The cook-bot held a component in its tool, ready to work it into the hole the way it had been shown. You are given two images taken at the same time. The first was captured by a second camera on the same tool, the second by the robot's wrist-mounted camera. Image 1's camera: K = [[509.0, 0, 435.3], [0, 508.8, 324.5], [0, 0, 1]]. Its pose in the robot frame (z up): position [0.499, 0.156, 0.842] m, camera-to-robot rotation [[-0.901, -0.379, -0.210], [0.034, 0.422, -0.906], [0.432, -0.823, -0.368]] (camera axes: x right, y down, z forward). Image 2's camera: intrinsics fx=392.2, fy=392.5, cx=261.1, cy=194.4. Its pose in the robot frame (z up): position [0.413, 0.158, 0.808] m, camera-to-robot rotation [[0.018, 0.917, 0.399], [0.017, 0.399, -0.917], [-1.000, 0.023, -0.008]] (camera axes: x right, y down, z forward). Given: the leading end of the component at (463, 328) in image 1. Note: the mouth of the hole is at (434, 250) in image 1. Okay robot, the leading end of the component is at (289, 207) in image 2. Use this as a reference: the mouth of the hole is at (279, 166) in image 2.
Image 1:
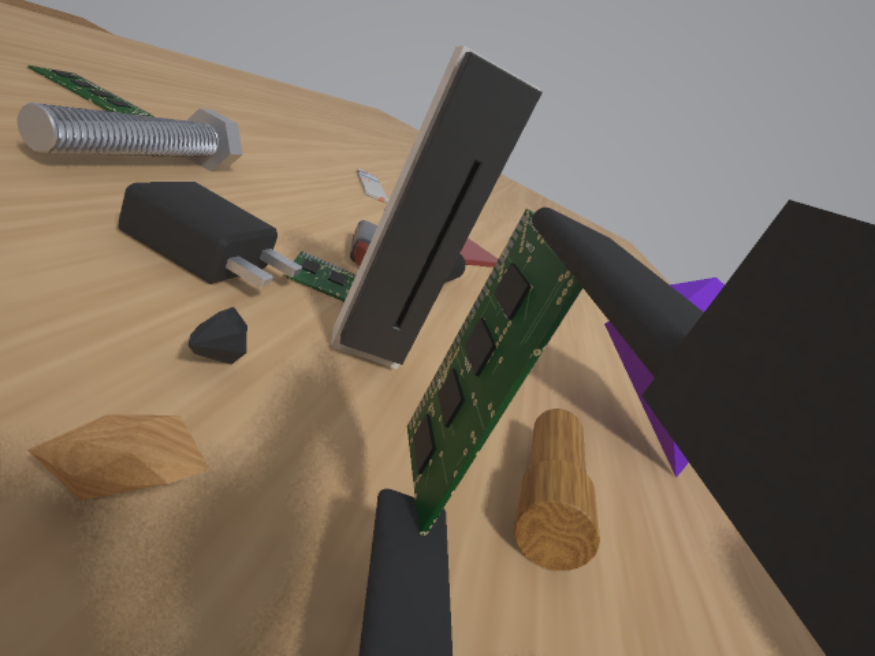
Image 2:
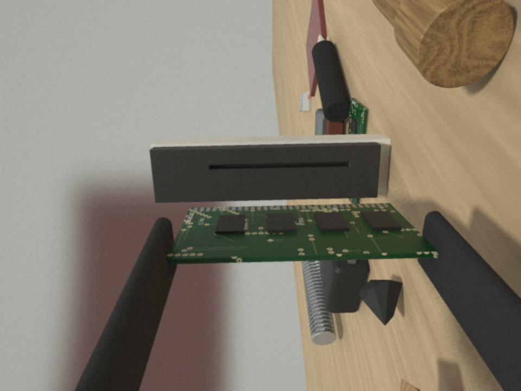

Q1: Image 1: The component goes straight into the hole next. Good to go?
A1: Yes. It's lined up and straight, so guide it straight in.
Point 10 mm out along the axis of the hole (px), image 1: (438, 261)
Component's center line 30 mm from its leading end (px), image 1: (490, 400)
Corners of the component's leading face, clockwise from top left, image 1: (523, 212), (529, 215), (414, 424), (408, 422)
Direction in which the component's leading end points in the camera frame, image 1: [-0.12, -0.46, 0.88]
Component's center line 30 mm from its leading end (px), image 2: (300, 248)
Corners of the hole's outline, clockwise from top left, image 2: (211, 165), (347, 162), (347, 166), (211, 169)
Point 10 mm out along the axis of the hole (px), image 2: (280, 171)
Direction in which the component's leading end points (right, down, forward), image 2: [-0.02, -0.31, 0.95]
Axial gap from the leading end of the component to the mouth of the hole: 57 mm
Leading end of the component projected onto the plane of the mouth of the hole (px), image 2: (279, 166)
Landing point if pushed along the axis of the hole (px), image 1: (434, 250)
